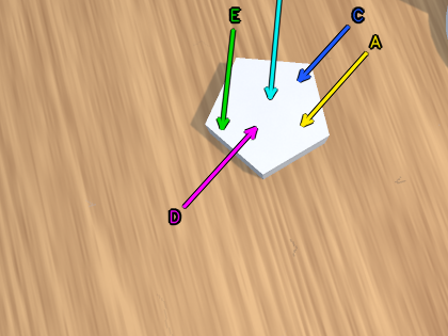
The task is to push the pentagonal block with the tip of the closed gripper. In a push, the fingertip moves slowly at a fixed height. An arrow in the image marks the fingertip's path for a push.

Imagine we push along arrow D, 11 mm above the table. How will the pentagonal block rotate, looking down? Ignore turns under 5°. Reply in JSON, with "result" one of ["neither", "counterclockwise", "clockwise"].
{"result": "neither"}
